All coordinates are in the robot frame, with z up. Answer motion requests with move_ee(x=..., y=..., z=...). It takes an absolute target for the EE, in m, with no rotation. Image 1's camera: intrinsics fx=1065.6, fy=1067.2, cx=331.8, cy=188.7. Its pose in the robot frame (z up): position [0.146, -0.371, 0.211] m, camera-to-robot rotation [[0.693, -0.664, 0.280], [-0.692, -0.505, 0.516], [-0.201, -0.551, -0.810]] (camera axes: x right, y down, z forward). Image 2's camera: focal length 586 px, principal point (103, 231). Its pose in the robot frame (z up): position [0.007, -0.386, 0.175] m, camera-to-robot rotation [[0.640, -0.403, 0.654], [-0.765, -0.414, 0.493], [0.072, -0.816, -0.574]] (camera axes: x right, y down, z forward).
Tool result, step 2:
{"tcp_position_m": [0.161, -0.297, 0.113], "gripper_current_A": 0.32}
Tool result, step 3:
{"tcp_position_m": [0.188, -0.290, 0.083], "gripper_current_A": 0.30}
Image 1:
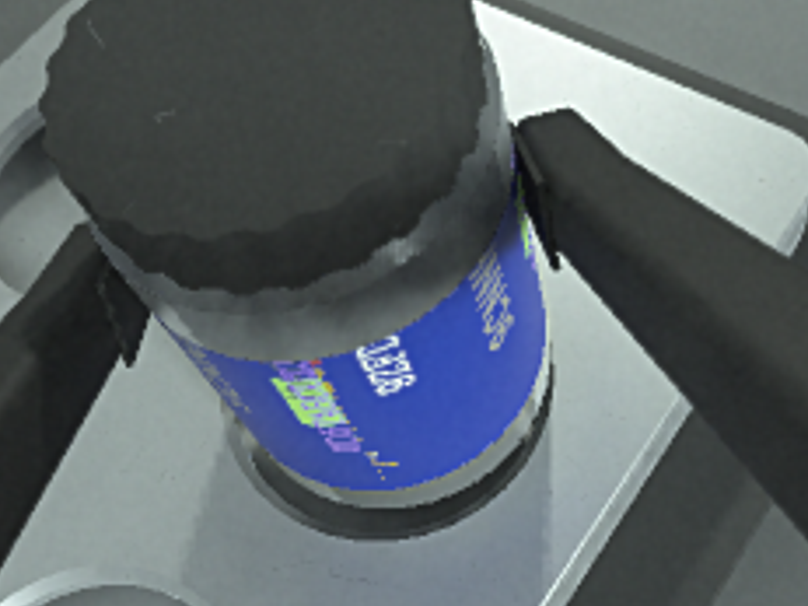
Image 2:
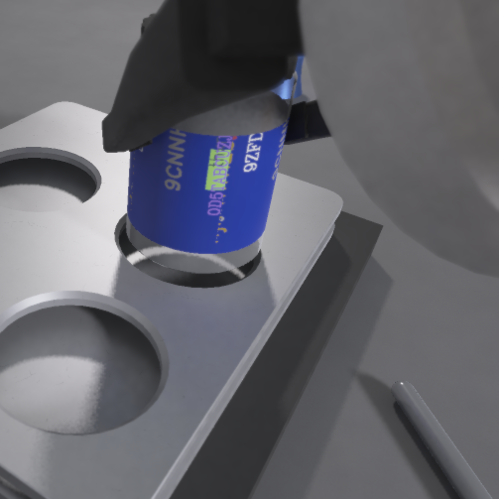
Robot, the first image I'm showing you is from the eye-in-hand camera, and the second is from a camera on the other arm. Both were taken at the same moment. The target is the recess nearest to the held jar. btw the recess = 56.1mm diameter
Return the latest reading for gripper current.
0.30 A
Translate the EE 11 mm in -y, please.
move_ee(x=0.188, y=-0.301, z=0.083)
